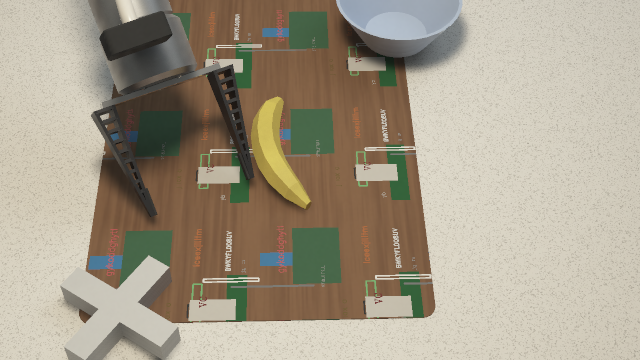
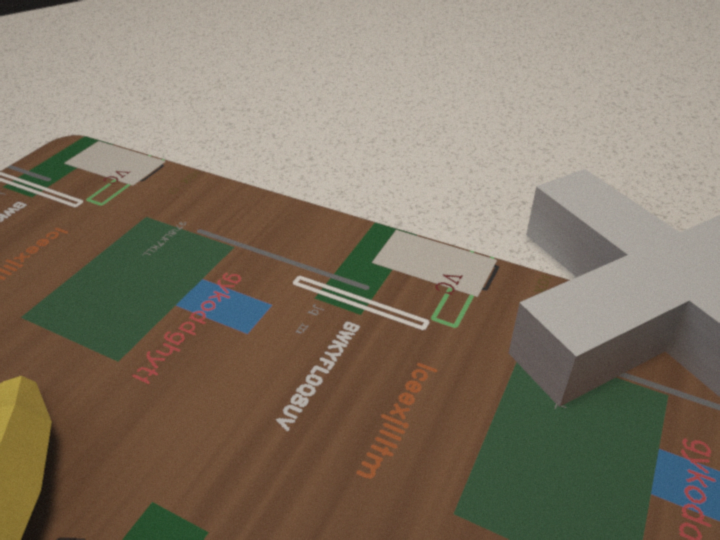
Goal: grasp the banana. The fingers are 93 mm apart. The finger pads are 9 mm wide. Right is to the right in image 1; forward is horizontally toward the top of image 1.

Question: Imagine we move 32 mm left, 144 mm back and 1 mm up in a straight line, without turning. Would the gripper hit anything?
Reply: Yes.
